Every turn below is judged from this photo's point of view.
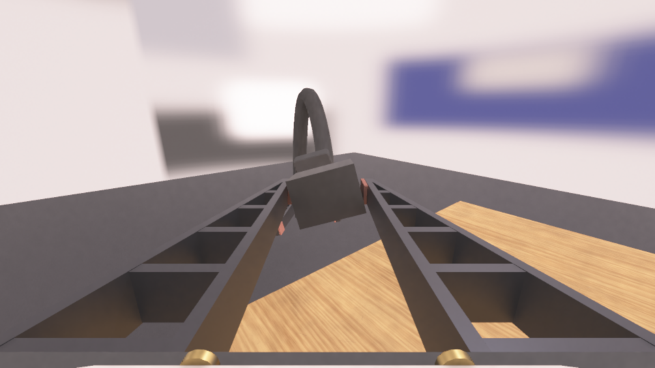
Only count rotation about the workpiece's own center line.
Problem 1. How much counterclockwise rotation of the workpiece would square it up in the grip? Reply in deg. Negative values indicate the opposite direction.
-15

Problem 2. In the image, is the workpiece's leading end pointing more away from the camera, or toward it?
away
